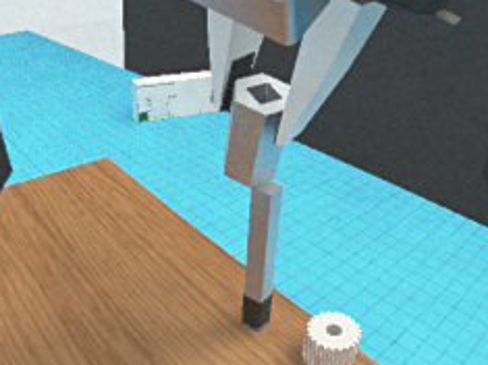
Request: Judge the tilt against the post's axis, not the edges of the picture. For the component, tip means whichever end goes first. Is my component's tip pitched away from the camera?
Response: Yes.
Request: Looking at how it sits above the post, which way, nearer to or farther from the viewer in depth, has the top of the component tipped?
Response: Toward the viewer
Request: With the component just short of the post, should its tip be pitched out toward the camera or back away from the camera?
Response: Out toward the camera
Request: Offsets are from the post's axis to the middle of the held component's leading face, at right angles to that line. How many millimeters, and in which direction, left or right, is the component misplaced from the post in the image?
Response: 10.4 mm, left
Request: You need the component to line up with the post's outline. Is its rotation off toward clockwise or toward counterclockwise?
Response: It's off toward clockwise.
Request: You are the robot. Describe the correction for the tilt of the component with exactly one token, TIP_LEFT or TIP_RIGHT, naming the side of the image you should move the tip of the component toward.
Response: TIP_RIGHT
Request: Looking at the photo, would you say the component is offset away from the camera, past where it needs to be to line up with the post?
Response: Yes
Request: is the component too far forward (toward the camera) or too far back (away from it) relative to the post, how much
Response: too far back, 10.2 mm
